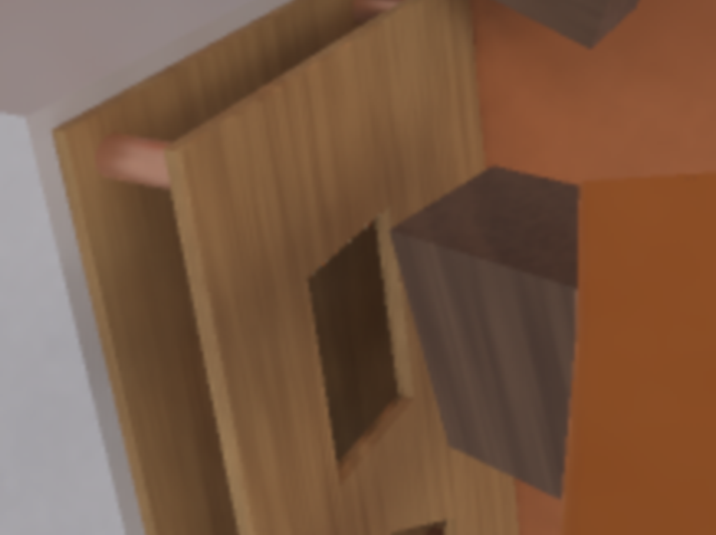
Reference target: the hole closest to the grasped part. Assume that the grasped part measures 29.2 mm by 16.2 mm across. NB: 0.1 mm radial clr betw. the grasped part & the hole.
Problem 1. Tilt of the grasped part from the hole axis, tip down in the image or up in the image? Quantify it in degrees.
Up, 6°
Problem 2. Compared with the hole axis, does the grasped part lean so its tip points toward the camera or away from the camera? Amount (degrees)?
Away, 19°
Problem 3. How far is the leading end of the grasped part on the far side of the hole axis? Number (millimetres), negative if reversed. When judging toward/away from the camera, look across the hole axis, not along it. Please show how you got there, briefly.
Tip at (471, 304), hole at (365, 343)
Gap along the axis ≈ 19.1 mm
Pushed straight in, it lands at (336, 276)
Its miss has a component of 45.2 px toward the camera
Scale that way ≈ 4.12 px/mm
Offset = 45.2 / 4.12 = 11.0 mm
Final answer: -11.0
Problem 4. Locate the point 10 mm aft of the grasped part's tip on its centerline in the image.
(529, 325)
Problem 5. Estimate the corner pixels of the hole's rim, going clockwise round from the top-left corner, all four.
(313, 280), (386, 215), (410, 397), (343, 475)
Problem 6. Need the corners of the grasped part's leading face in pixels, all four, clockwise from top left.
(388, 229), (492, 165), (542, 369), (448, 446)
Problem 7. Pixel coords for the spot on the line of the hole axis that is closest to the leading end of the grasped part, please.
(494, 373)
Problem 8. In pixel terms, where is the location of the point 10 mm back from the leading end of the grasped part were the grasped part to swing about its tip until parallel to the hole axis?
(546, 320)
